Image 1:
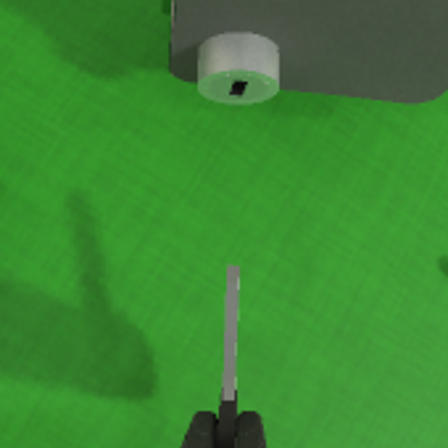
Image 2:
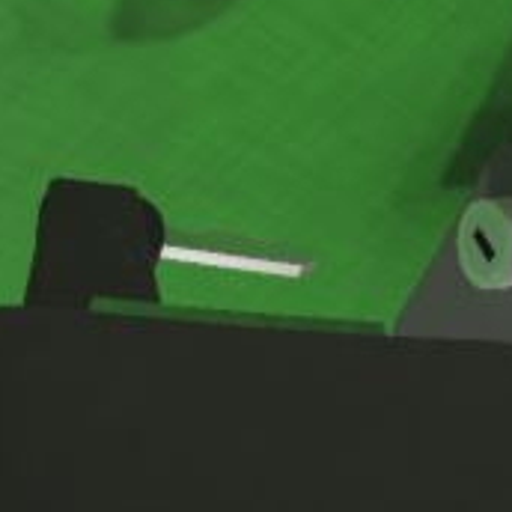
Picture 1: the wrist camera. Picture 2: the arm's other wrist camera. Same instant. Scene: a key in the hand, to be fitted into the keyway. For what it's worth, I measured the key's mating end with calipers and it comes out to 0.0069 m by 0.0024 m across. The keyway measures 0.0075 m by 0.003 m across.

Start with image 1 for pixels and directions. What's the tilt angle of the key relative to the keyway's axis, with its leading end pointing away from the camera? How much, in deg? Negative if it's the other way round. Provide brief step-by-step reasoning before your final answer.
If it were straight, the key would be seen about 82° from end-on
It's seen about 98° from end-on
Its tail end leans 98 - 82 = 16° further from the camera, so its leading end points nearer to the camera
=> -16
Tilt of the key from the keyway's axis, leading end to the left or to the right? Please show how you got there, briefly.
Leading end at (233, 264)
30 mm back along its center line: (228, 406)
If it were straight, that would be at (233, 417)
The difference has a component of 5.1 px to the left
At about 4.93 px/mm, that's 5.1 / 4.93 = 1.0 mm
Its tail end leans asin(1.0 / 30) = 2° that way, so its leading end points to the right
=> Right
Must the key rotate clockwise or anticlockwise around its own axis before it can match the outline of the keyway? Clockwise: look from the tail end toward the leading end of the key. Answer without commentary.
Clockwise
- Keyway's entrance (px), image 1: (238, 88)
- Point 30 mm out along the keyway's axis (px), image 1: (237, 224)
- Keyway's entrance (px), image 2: (484, 244)
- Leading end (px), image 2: (313, 260)
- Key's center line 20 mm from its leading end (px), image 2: (202, 245)
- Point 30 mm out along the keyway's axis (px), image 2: (351, 259)
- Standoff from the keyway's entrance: 38.1 mm
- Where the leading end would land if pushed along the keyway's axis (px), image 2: (485, 242)
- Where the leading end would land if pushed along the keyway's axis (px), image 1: (235, 88)
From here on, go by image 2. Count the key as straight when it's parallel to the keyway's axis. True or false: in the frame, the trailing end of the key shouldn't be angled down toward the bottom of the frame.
False
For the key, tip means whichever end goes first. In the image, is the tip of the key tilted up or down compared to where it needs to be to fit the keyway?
down
